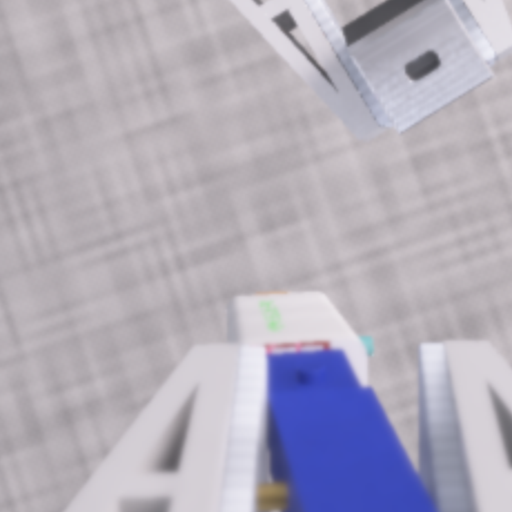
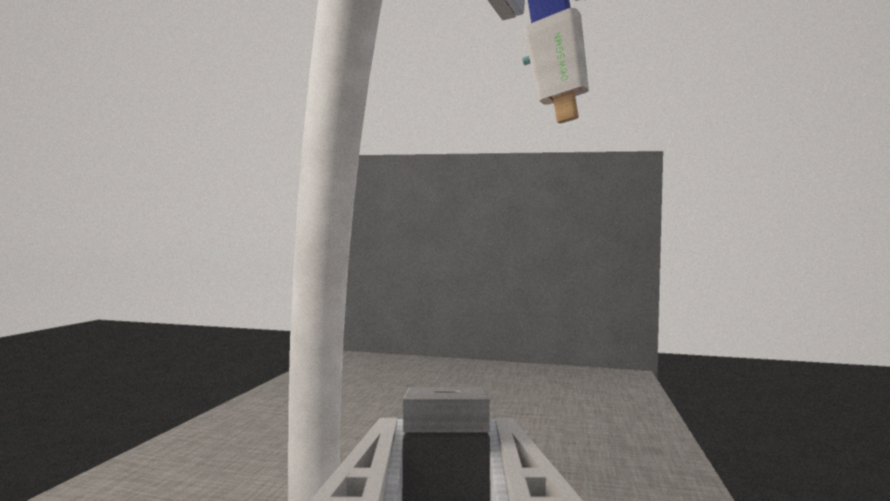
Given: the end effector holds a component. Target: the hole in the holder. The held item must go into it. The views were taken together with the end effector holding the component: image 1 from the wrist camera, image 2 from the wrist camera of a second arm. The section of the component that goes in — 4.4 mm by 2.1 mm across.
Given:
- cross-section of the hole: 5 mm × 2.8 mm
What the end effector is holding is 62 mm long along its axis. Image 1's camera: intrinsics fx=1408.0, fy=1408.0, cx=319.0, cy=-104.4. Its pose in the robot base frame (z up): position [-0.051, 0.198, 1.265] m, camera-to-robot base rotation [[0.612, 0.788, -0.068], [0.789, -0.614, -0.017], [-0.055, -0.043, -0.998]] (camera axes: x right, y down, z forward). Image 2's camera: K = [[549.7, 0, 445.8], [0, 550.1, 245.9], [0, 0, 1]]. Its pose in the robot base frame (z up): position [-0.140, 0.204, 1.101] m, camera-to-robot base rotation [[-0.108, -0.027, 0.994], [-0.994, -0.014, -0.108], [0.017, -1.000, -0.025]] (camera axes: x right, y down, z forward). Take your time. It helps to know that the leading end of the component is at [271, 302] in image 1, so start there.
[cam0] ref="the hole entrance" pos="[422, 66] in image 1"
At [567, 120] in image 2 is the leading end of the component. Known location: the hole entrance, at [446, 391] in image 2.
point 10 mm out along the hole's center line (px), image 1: [431, 80]
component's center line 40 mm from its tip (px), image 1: [334, 463]
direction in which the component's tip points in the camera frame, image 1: [-0.14, 0.00, 0.99]
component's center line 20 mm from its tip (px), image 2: [552, 27]
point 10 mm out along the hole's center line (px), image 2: [446, 338]
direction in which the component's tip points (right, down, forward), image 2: [0.13, 0.98, -0.12]
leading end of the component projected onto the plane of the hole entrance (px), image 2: [575, 391]
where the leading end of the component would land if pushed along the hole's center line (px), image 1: [271, 162]
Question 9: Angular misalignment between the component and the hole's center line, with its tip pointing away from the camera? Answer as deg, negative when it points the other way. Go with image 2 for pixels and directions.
0.9
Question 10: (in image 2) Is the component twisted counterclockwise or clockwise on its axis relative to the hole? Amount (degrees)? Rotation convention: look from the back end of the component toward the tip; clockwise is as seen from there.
clockwise, 30.7°
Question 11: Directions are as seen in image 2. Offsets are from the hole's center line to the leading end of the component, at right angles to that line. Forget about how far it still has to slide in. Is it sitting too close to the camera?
No
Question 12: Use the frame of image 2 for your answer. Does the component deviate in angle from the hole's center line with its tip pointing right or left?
right
